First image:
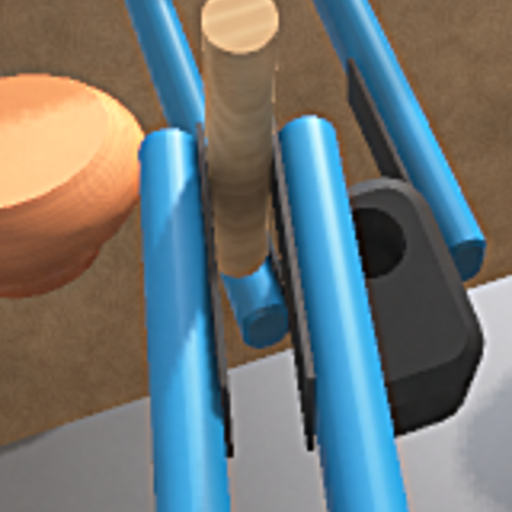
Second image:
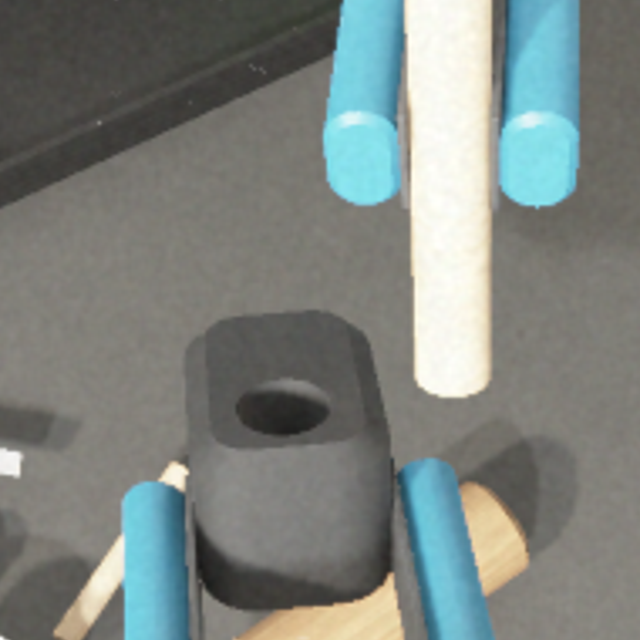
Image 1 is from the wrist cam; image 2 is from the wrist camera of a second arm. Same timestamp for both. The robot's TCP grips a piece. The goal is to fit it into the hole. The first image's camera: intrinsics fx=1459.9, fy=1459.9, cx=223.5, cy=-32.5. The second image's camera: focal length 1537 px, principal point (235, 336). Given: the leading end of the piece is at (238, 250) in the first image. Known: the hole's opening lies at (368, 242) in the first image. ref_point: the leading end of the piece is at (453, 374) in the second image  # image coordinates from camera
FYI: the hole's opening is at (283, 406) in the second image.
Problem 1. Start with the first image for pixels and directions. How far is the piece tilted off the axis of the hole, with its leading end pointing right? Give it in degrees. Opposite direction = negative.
-1
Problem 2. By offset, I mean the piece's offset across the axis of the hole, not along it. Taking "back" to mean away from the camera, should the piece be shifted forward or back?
back
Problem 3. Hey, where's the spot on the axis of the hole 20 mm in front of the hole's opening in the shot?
(379, 165)
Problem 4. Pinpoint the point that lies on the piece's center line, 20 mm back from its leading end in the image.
(238, 170)
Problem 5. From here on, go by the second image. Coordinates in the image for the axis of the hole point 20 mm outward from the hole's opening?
(271, 198)
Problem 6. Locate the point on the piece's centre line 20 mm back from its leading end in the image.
(450, 157)
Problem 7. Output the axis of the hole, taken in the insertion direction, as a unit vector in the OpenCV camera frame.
[0.06, 0.83, 0.55]
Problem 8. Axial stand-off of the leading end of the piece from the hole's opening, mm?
3.5 mm
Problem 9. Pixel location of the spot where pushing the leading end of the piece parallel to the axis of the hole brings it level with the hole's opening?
(452, 409)
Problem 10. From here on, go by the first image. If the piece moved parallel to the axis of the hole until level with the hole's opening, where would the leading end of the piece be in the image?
(239, 262)
